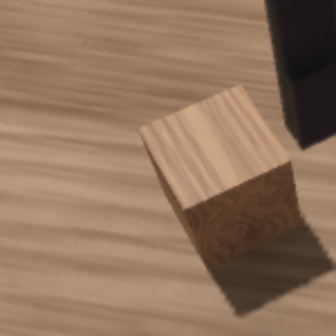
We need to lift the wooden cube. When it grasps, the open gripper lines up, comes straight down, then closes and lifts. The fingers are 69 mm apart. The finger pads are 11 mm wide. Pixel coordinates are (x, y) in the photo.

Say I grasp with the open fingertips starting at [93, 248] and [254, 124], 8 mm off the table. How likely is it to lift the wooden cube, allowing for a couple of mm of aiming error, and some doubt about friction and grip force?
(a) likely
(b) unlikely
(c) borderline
c
